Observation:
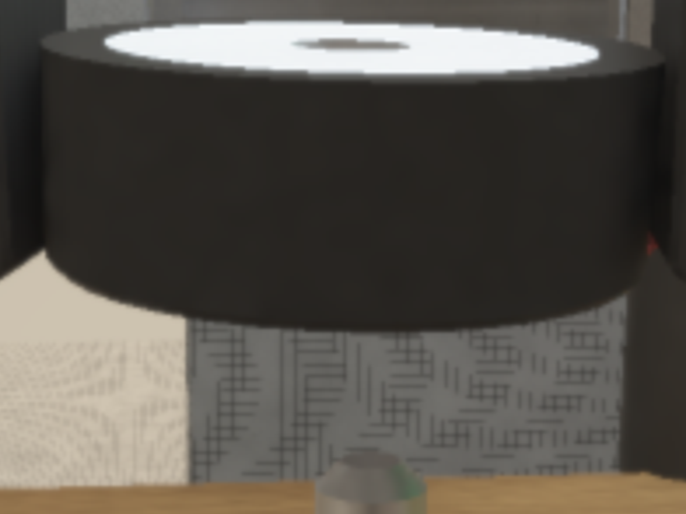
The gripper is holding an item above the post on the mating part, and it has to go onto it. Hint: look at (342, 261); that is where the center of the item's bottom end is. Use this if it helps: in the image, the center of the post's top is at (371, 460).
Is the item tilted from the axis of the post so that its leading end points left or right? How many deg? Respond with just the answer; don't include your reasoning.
Left, 1.4 degrees

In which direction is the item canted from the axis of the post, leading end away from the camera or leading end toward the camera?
Away

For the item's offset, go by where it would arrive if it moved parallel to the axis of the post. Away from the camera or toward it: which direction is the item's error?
Away from the camera.

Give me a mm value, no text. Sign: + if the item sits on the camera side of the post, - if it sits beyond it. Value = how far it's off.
-5.9
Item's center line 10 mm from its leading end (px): (348, 114)
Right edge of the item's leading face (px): (641, 270)
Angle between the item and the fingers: 92.5 degrees
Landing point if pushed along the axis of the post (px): (340, 435)
